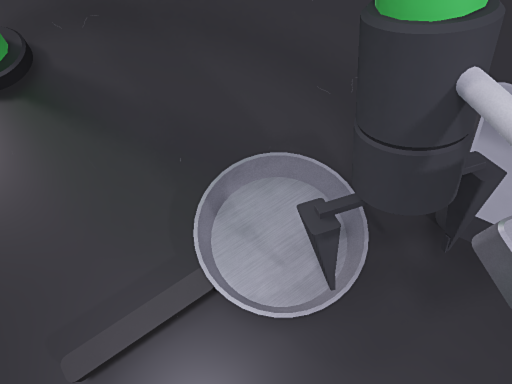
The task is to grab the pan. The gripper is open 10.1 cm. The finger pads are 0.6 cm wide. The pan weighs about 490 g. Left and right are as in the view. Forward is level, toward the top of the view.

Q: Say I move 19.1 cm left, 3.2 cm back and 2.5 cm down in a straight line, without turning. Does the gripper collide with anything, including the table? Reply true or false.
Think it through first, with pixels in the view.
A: Path of the gripper's tip: (389, 268) to (164, 312)
Height above the table: 4.4 cm to 1.9 cm
After 13.0 cm, a finger hits the pan at (174, 314).
Answer: true
